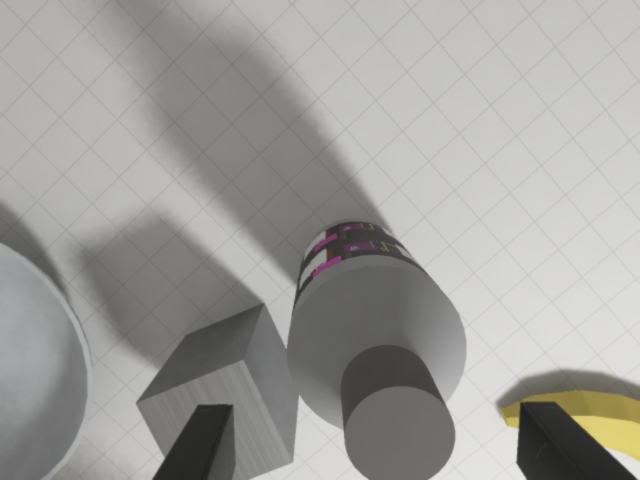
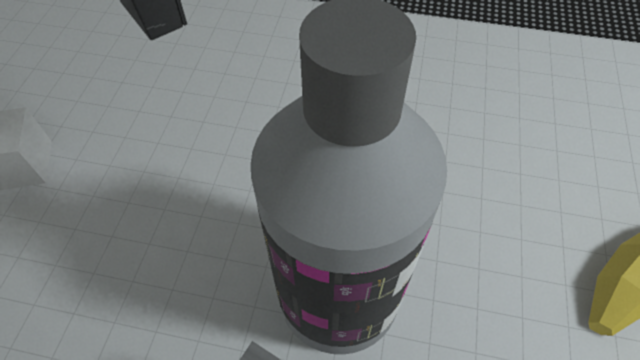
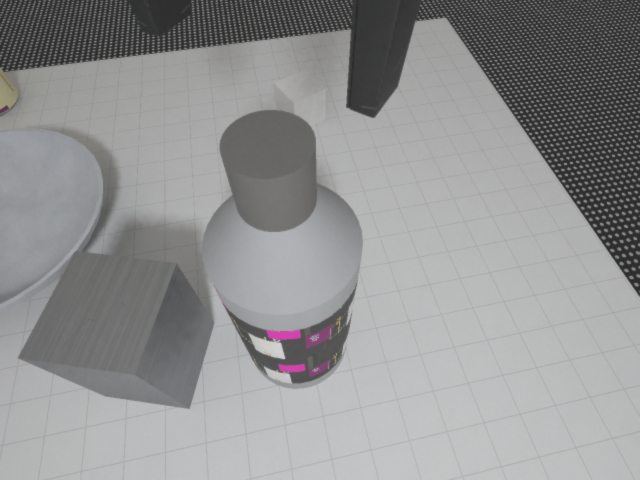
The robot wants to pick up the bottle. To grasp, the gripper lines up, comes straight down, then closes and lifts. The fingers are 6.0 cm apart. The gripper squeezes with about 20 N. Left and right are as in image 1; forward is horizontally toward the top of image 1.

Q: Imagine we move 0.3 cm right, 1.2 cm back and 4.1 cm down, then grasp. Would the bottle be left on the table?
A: No.

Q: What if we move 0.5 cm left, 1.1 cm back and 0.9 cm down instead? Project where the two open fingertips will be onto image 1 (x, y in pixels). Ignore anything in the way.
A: [219, 455] and [476, 453]

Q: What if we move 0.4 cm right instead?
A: [252, 435] and [535, 432]

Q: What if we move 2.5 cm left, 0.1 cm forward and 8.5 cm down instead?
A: [208, 305] and [365, 303]

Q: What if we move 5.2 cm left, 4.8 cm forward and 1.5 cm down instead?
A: [10, 203] and [276, 200]

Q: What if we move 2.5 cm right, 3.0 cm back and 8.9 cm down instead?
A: [337, 376] and [487, 375]
